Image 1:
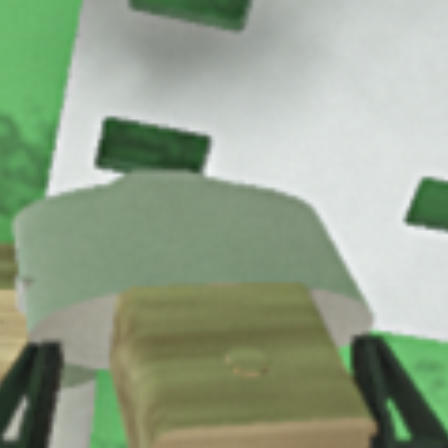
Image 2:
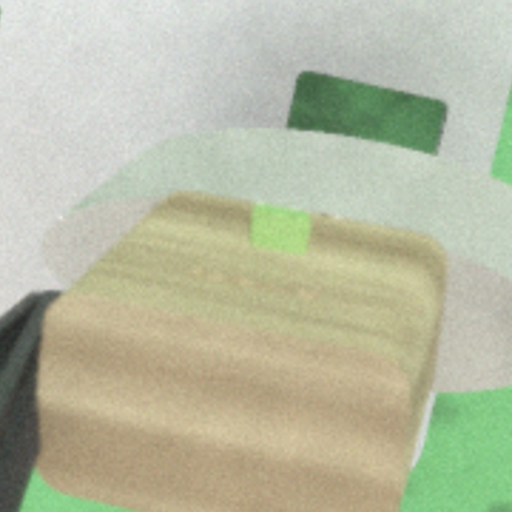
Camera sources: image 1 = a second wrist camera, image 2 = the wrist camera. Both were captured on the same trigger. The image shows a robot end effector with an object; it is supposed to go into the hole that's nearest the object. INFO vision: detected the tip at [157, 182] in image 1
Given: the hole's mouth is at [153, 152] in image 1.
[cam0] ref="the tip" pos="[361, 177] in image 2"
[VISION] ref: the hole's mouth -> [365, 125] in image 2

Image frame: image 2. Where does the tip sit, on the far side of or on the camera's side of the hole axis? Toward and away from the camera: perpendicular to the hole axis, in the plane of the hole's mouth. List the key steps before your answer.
Image 2: tip at [361, 177], hole at [365, 125]
Image 1: tip at [157, 182], hole at [153, 152]
Let g be the gap along the axis, d the offset away from image 2's camera, and s the offset to the right in image 2
s ≈ -0.6 mm
In image 2 it looks 7.0 mm out along the axis: 0.27 g + 0.96 d + 0.01 s = 7.0
In image 1 it looks 5.7 mm out along the axis: 0.49 g - 0.87 d - 0.01 s = 5.7
Solving: g = 16.4 mm, d = 2.7 mm
So: far side

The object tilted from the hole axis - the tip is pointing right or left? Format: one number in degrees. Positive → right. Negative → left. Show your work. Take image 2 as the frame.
Tip at [361, 177]
50 mm back along its center line: [279, 315]
If it were straight, that would be at [363, 334]
The difference has a component of 83.3 px left
At about 10.0 px/mm, that's 83.3 / 10.0 = 8.3 mm
Its back end leans asin(8.3 / 50) = 10° that way, so its tip points right
So: 10

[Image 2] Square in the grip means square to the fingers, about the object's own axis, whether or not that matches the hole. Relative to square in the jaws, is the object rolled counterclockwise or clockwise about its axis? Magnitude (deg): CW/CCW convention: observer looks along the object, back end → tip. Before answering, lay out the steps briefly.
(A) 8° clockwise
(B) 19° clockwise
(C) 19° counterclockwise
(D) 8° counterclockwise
Across its tip, its midline runs from [327, 171] to [397, 183]
Square in the fingers, that would run from [326, 176] to [397, 178]
So it's rolled about 8° clockwise
So: A

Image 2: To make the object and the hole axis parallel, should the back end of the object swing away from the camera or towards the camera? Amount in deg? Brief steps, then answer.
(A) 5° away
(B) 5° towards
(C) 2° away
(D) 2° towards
Tip at [361, 177]
50 mm back along its center line: [279, 315]
If it were straight, that would be at [363, 334]
The difference has a component of 15.2 px towards the camera
At about 9.51 px/mm, that's 15.2 / 9.51 = 1.6 mm
Its back end leans asin(1.6 / 50) = 2° that way, so its tip points away from the camera
So: C

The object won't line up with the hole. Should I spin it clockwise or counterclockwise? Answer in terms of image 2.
Spin it 6° clockwise.

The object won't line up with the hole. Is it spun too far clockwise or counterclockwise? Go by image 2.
It's spun 6° too far counterclockwise.
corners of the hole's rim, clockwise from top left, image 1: [103, 114], [215, 135], [200, 188], [92, 168]
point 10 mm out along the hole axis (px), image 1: [154, 177]
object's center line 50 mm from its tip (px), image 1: [218, 354]
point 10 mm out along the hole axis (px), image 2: [365, 145]
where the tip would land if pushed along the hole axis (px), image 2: [361, 143]
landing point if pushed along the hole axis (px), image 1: [156, 141]

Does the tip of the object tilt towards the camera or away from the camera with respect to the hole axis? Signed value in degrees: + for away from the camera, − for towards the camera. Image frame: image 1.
-2
